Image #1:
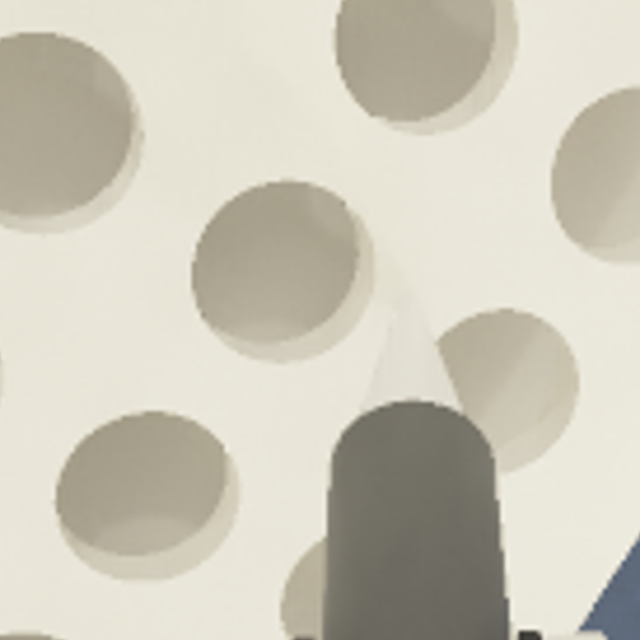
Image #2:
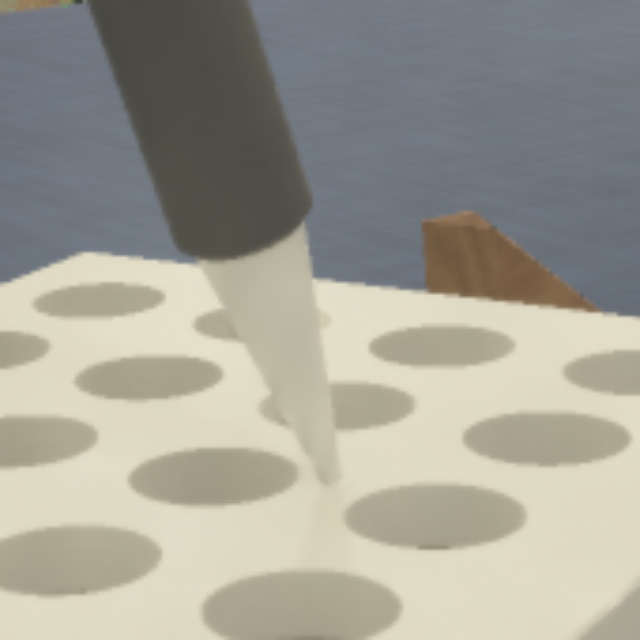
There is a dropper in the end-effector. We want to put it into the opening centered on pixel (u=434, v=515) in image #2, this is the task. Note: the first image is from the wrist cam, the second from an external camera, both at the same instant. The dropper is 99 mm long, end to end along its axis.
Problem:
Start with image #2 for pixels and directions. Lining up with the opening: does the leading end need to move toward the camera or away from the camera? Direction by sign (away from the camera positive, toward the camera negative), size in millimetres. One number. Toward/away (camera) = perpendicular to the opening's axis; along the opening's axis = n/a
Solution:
-8.8
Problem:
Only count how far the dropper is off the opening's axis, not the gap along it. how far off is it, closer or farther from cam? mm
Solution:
farther, 8.8 mm
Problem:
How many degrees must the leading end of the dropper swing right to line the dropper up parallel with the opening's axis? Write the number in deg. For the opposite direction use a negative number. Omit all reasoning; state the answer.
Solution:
-14.4
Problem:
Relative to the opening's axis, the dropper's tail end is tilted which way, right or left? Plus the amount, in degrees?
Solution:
Left, 14.4°
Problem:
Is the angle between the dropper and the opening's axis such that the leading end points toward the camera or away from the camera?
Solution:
Away
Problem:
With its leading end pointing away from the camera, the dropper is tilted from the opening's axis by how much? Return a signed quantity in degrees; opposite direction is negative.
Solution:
12.3
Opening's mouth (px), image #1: (497, 393)
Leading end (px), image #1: (408, 305)
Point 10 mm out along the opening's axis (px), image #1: (533, 429)
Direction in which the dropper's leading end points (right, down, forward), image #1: [-0.07, -0.55, 0.83]
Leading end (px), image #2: (331, 478)
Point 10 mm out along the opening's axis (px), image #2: (433, 409)
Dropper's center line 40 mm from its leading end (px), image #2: (201, 99)
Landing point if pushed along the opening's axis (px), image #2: (331, 483)
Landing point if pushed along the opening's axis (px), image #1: (406, 303)
